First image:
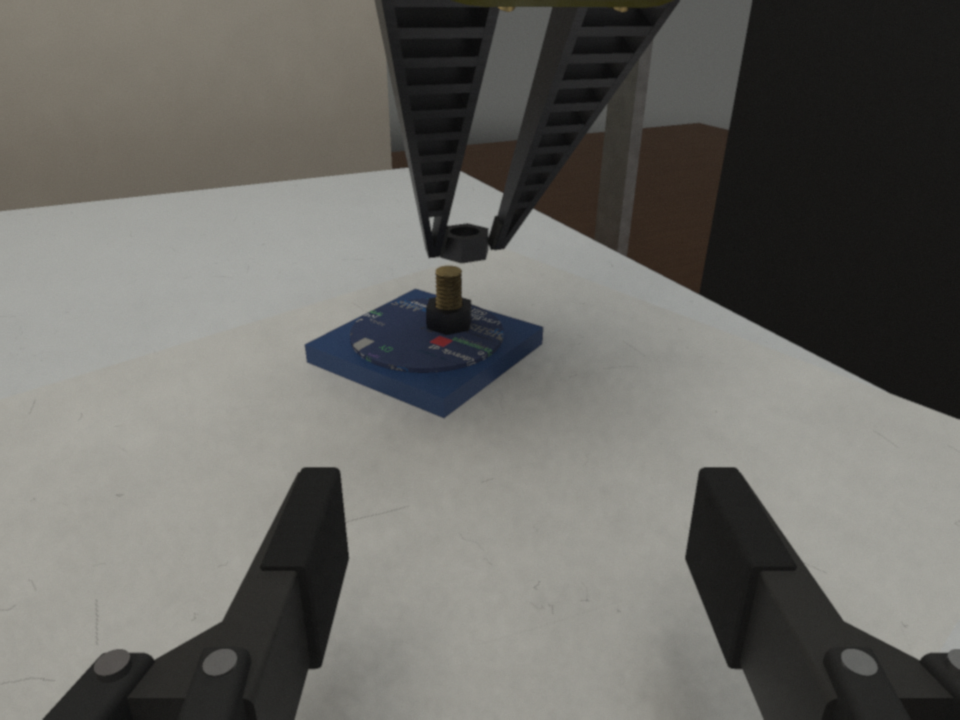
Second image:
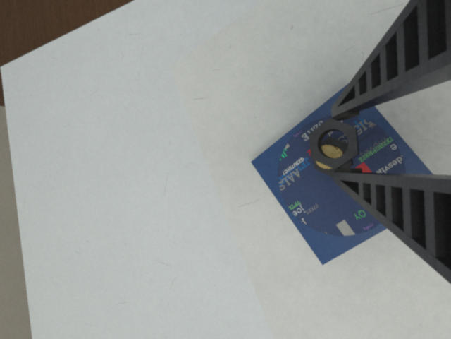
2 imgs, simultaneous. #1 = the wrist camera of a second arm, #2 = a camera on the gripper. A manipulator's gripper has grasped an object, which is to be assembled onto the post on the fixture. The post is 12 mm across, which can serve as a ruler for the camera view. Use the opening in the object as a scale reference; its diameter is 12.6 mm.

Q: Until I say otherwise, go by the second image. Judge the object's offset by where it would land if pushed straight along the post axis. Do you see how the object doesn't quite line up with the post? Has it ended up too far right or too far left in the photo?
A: It's ended up too far right.
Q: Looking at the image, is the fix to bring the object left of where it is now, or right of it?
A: The fix is to bring it left.
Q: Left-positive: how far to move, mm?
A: 5 mm
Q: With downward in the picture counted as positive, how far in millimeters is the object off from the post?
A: -6 mm
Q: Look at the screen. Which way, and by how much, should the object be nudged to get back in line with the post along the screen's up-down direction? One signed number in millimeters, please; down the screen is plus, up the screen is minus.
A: +6 mm
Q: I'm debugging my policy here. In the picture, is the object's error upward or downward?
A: Upward
